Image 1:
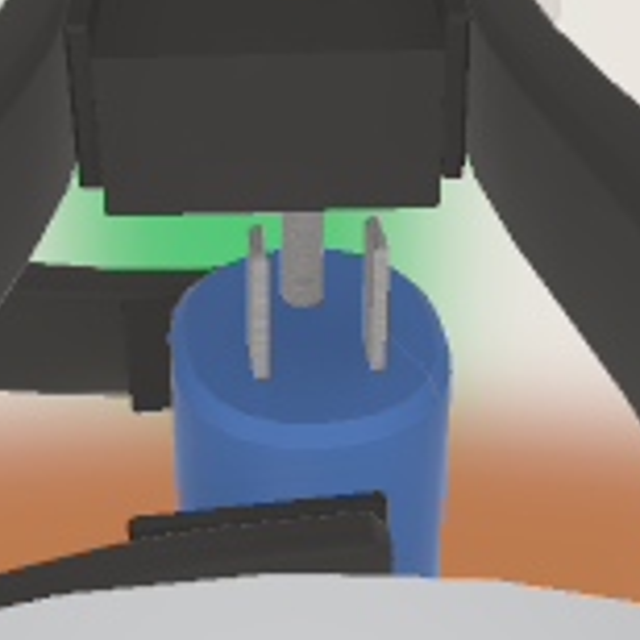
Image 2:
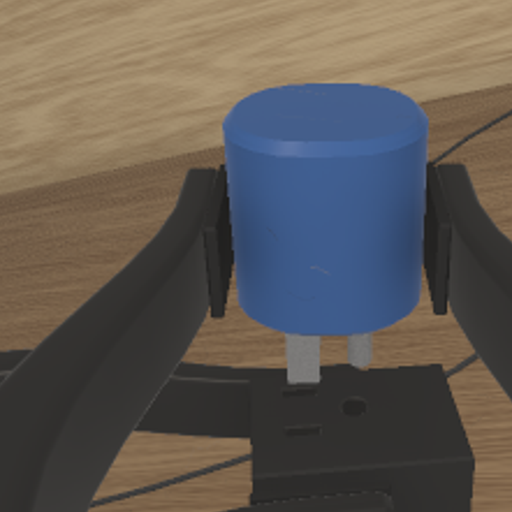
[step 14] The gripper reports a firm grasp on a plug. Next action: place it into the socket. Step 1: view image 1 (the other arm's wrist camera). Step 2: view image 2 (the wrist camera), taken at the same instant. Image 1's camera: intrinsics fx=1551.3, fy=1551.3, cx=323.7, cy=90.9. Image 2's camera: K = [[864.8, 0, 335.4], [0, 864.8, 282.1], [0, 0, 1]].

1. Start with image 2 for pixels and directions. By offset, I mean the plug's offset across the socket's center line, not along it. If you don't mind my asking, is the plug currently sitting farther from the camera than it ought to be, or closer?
farther
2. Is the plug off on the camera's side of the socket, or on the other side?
the other side
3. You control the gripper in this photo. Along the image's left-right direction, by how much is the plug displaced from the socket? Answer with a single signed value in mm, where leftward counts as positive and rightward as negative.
-1 mm
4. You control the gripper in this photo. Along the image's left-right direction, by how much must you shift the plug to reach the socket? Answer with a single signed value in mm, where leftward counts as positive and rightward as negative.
+1 mm
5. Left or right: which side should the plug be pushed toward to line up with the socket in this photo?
left
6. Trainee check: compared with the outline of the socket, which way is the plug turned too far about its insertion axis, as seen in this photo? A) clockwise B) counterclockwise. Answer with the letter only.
A
